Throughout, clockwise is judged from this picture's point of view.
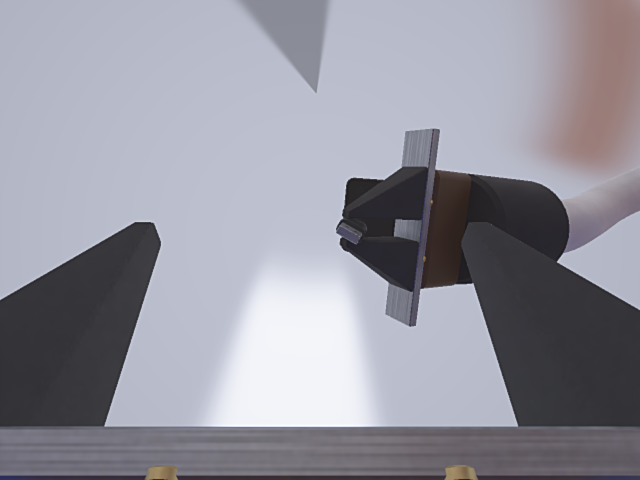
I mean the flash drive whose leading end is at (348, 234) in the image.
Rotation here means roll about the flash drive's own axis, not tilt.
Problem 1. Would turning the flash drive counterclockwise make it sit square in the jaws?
Yes
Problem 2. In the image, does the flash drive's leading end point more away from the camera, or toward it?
Toward
